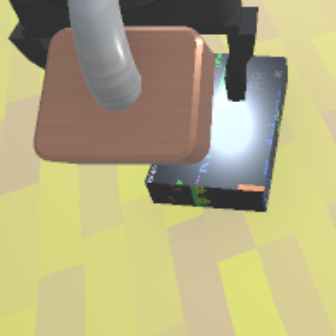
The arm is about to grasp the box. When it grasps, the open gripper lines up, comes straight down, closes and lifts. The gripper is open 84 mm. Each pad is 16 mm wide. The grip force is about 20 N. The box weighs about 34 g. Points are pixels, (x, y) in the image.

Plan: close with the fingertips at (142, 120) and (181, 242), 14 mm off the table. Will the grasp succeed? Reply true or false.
false
